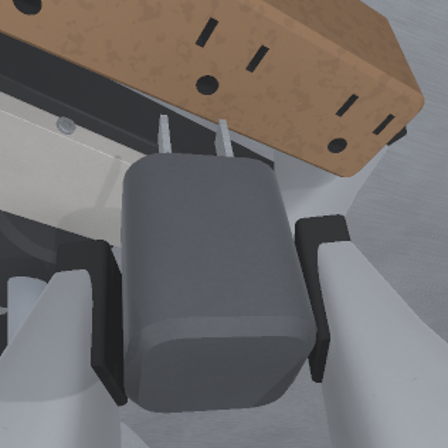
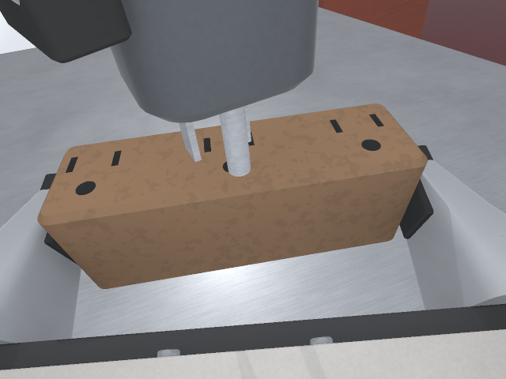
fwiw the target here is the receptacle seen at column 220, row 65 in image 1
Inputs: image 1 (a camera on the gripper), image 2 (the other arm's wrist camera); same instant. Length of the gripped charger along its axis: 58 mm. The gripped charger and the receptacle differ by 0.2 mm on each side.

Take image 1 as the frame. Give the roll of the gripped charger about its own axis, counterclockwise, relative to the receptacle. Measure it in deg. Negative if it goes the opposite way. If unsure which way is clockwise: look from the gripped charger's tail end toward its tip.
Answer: 21

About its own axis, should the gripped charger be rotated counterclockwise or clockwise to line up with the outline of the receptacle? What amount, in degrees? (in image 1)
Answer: Clockwise, 21°

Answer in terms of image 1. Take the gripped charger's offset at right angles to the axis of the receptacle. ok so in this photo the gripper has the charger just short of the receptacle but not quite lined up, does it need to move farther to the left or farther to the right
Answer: farther to the right

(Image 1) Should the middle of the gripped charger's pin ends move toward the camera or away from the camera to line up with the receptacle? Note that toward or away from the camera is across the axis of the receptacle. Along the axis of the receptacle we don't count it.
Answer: Toward

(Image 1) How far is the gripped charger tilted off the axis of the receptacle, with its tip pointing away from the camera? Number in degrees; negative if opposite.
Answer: 2

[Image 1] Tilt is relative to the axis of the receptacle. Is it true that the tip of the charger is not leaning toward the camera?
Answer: Yes

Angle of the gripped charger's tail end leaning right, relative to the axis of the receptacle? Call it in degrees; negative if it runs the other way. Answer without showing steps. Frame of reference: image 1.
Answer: 2

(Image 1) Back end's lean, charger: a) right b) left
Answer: a

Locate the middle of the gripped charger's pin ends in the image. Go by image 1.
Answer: (188, 146)

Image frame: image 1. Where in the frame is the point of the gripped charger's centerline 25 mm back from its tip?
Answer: (200, 228)

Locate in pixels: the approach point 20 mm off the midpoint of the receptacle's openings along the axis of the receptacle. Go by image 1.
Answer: (229, 125)

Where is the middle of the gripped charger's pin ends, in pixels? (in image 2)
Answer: (228, 157)

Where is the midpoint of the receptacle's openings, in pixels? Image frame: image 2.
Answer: (230, 152)

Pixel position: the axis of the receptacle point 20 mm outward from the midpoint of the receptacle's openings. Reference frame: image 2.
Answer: (219, 87)

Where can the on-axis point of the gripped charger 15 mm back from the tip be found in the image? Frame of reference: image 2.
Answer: (218, 94)

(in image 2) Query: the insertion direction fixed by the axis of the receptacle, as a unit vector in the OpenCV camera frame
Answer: [0.07, 0.69, 0.72]

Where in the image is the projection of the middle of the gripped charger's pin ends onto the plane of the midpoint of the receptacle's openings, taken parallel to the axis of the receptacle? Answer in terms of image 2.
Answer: (233, 190)

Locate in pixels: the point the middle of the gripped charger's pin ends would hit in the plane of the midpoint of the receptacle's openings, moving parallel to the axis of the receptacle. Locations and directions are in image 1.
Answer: (185, 114)

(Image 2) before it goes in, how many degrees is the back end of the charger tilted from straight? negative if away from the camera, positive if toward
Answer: -3°

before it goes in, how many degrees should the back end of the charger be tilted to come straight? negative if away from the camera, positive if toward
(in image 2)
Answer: +3°
